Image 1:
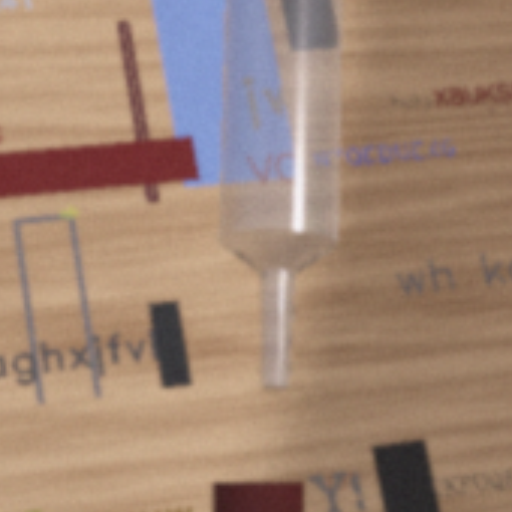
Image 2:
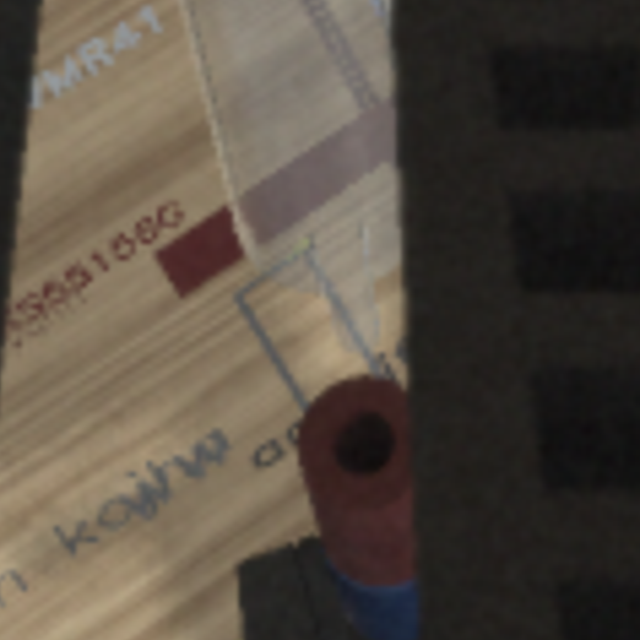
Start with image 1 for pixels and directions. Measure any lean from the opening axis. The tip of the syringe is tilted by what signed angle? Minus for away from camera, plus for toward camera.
+5°
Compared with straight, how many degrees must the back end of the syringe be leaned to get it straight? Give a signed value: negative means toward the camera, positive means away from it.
-5°
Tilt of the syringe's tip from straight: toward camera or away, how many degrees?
Toward, 5°
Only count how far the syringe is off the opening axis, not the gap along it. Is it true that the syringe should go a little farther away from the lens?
No
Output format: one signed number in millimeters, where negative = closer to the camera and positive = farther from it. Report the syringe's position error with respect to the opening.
3
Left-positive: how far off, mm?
-2 mm
